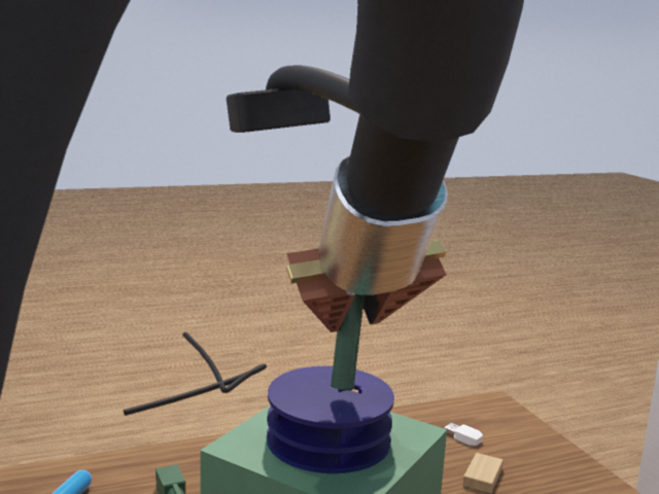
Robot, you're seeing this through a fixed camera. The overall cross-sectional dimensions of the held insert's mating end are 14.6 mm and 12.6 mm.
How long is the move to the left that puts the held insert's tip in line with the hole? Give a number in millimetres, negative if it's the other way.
-6

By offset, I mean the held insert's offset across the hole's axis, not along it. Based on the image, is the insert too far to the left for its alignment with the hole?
Yes

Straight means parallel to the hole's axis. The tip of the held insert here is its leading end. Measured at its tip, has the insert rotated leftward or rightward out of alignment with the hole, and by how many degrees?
Leftward, 3°

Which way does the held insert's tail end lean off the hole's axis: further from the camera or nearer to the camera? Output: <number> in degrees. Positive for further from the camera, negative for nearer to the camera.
15

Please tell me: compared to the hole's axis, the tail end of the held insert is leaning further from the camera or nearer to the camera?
further

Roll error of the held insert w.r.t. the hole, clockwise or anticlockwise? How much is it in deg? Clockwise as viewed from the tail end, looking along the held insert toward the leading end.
clockwise, 39 degrees

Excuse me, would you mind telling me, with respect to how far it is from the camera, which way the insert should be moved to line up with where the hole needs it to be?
Farther from the camera

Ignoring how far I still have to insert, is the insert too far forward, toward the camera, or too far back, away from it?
It's too far forward.

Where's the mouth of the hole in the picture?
(350, 390)

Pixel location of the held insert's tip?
(340, 387)

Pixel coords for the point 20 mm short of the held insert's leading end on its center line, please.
(344, 355)

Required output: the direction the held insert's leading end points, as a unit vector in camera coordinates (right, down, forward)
[-0.12, 0.99, 0.01]

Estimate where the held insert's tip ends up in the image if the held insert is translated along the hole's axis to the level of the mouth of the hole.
(339, 400)
